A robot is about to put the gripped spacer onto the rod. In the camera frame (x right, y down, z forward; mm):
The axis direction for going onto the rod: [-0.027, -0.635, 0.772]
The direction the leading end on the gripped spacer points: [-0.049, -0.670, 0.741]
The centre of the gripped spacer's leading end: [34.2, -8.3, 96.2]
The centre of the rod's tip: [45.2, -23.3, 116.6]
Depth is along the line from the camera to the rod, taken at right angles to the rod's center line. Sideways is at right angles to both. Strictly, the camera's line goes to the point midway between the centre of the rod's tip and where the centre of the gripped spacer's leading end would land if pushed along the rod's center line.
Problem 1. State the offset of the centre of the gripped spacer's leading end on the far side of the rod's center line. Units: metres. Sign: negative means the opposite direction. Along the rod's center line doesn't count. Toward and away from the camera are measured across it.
-0.0082

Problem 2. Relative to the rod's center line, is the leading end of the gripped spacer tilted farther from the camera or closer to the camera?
Closer

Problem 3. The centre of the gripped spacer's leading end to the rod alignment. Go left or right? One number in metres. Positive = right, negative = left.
0.0084
